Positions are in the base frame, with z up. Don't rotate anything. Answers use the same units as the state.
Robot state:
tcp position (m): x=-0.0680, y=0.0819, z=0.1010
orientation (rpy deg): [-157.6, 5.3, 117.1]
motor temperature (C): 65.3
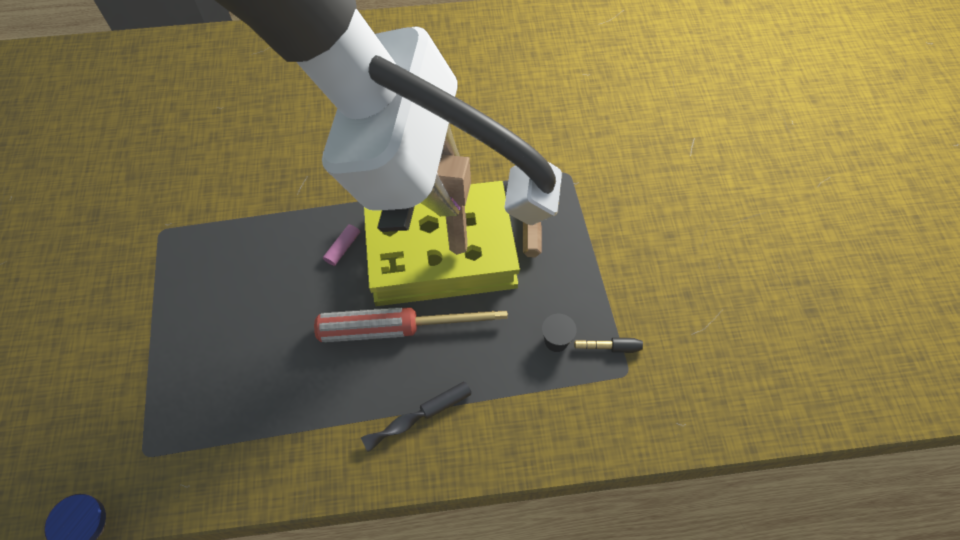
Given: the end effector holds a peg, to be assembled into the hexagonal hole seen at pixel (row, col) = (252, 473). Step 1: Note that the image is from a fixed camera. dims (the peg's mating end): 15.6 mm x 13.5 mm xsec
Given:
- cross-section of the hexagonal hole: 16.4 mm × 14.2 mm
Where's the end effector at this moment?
x=-0.0680, y=0.0819, z=0.1010

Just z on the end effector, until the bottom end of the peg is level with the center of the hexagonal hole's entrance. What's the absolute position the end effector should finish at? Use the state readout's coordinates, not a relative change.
x=-0.0680, y=0.0819, z=0.0926
